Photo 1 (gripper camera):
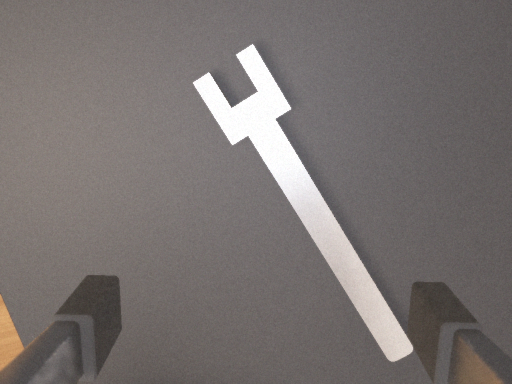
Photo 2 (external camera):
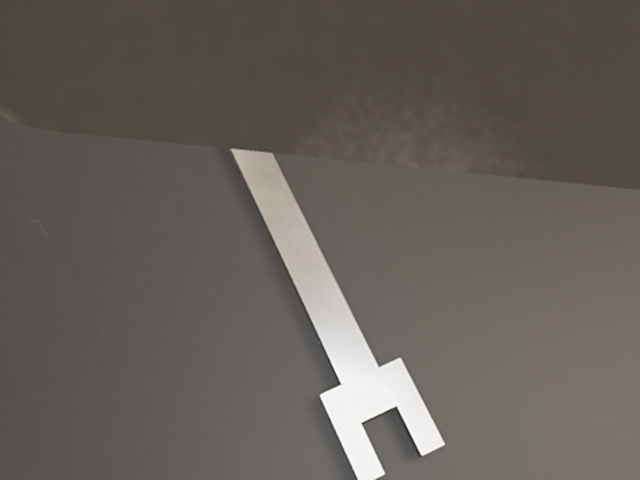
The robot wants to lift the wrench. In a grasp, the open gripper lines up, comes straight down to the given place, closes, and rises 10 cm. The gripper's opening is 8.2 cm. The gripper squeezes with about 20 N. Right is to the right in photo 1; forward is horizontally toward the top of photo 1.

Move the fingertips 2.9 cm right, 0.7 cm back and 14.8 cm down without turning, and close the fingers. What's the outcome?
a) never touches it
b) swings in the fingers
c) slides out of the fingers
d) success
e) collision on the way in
d
